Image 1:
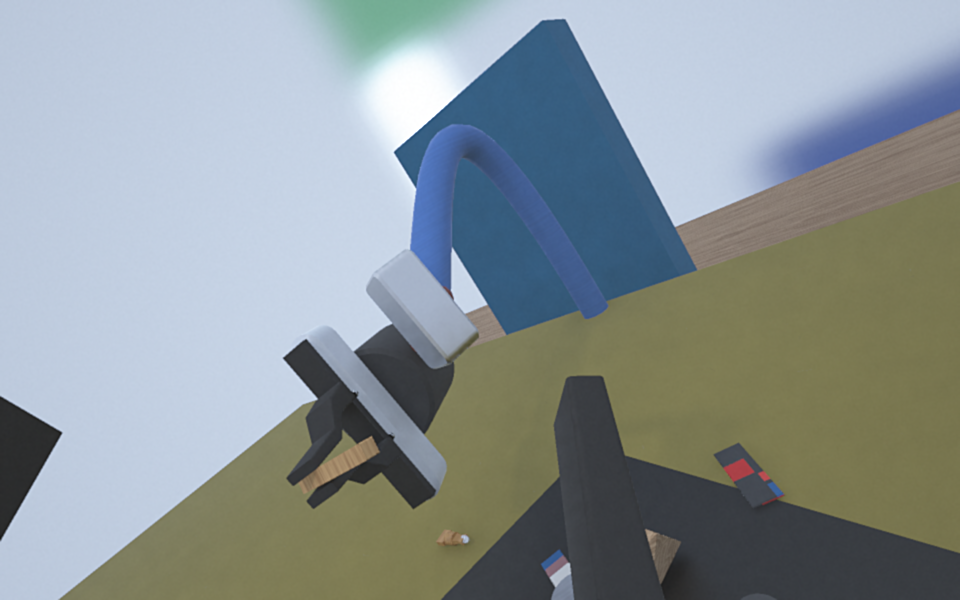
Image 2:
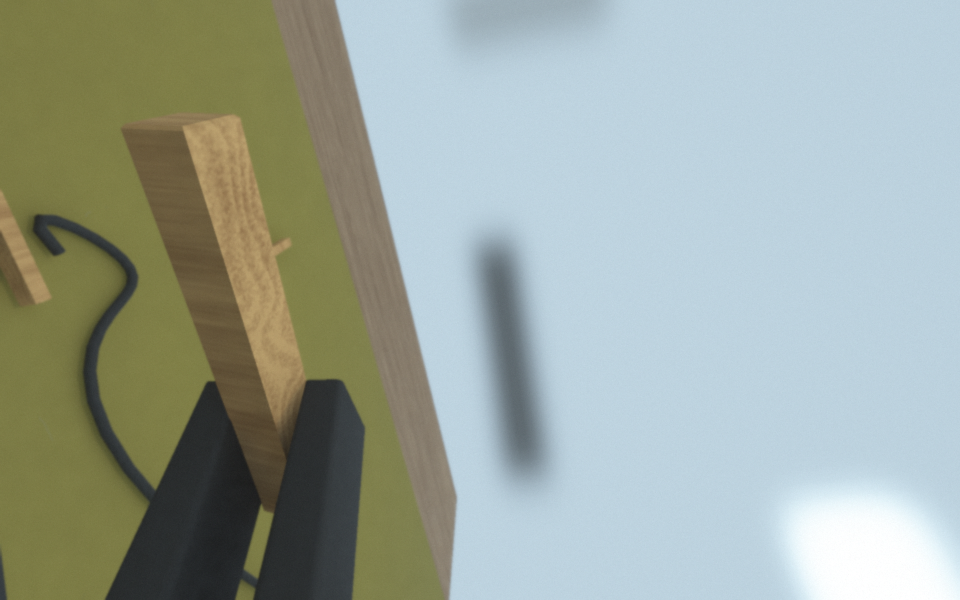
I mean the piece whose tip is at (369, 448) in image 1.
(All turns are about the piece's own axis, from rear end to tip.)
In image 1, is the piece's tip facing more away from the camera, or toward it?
toward
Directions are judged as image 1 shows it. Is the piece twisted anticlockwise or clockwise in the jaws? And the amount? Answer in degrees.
16° clockwise
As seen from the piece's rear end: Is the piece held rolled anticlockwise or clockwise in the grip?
anticlockwise
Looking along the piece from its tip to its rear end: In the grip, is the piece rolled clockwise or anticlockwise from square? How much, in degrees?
16° clockwise
